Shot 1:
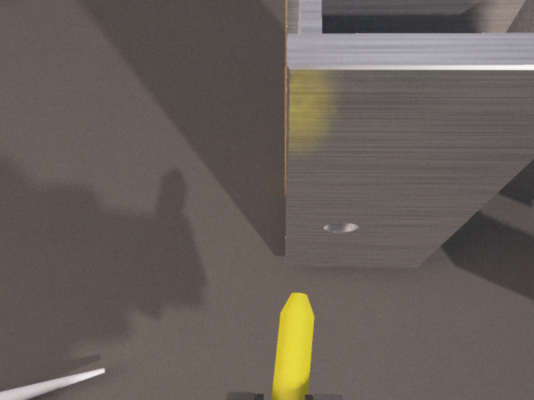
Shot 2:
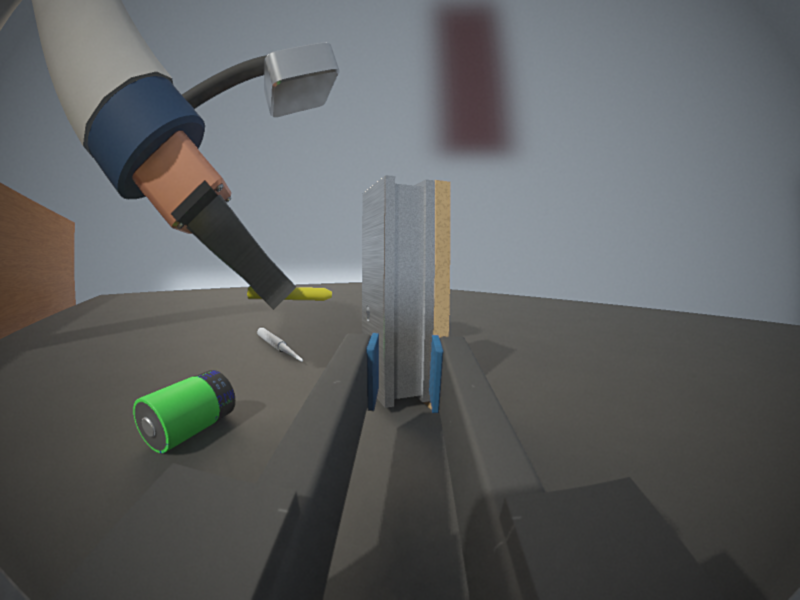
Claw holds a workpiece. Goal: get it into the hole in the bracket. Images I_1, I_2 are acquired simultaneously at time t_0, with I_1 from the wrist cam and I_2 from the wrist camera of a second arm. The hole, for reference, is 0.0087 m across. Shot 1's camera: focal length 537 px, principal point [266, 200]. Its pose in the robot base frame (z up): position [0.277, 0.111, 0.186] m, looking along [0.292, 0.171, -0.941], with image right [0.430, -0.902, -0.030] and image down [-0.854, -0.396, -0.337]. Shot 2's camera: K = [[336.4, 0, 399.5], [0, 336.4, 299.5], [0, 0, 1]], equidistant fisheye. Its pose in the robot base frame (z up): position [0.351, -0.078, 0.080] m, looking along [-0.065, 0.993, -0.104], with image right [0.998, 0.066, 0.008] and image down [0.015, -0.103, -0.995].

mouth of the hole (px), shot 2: [367, 313]
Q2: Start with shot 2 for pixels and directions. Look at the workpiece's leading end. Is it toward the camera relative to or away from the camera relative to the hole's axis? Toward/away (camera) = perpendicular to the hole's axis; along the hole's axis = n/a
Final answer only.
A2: away
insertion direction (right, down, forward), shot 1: [0.02, -0.94, 0.34]
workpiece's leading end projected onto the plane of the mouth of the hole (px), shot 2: [362, 293]
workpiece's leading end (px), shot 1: [299, 294]
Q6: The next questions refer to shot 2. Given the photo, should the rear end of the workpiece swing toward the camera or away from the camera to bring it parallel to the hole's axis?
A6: toward
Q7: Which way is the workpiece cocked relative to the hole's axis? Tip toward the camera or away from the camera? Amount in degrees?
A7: 5° toward
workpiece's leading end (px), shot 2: [331, 294]
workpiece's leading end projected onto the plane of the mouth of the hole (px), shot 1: [299, 215]
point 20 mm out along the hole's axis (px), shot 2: [333, 314]
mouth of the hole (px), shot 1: [341, 228]
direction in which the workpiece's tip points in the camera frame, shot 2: [0.96, 0.02, 0.27]
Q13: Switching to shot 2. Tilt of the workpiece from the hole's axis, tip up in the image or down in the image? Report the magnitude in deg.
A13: 3° down
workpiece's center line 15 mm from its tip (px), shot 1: [293, 361]
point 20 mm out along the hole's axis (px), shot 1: [343, 305]
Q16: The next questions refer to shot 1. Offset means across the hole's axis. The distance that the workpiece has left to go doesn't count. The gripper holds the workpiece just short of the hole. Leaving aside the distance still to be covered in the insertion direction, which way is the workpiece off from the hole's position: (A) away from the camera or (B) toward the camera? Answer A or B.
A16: B
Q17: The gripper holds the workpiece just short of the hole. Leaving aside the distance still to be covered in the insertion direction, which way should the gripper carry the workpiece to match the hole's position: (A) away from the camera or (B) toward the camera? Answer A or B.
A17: A
